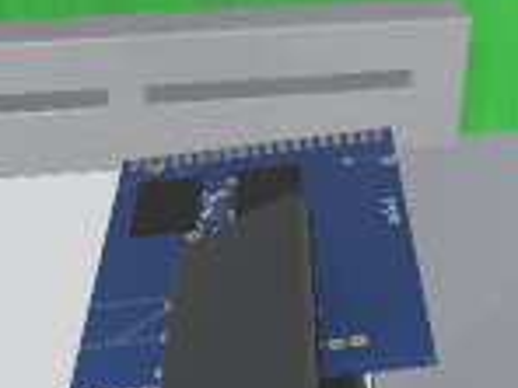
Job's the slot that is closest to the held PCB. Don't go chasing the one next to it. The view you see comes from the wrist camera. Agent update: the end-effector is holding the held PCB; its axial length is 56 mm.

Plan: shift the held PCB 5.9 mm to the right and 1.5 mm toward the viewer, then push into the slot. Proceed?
Not yet. Swing the held PCB's rear end 6° to the right and 8° away from the viewer, pivoting on its leading end. Twist it 8° clockwise, as seen from its rear end. Then make that move, and guide it straight in.
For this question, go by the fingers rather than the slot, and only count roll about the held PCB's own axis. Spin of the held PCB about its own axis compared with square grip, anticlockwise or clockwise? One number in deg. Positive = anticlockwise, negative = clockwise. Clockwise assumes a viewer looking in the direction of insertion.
-21
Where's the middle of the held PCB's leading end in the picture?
[256, 148]
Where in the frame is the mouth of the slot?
[281, 88]
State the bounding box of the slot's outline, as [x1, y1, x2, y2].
[147, 72, 412, 105]
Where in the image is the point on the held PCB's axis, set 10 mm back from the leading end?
[255, 179]
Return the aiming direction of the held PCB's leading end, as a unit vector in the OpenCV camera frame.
[0.00, -0.51, 0.86]
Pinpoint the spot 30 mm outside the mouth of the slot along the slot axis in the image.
[312, 200]
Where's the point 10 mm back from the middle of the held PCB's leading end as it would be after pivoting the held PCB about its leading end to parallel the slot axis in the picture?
[265, 186]
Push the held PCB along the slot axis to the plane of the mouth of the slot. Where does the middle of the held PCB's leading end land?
[247, 105]
